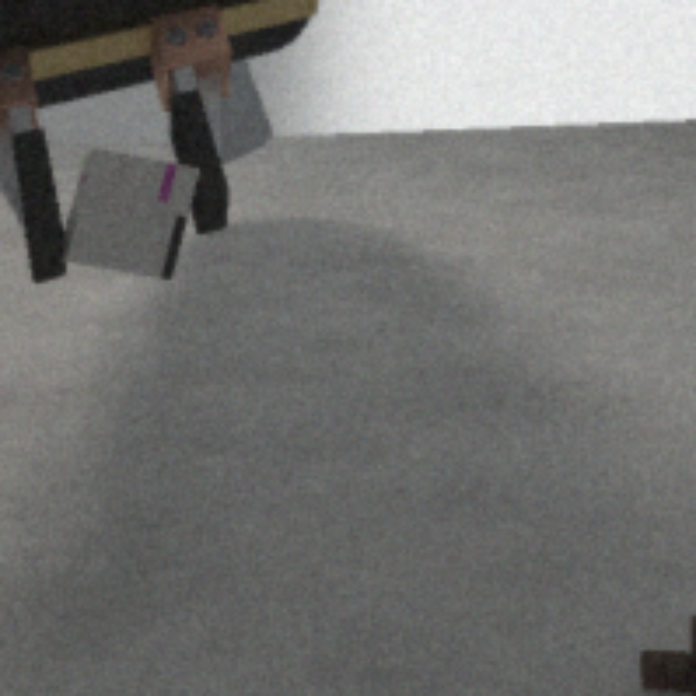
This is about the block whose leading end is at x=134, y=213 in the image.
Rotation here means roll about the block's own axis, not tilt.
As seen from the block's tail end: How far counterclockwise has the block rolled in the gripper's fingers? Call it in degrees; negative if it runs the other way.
25
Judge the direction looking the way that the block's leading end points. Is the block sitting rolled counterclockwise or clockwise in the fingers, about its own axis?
counterclockwise
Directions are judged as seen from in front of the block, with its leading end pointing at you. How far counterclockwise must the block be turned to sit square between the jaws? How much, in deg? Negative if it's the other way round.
25
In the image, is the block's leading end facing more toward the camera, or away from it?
toward
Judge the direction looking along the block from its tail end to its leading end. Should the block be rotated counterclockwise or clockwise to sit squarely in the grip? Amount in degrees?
clockwise, 25 deg
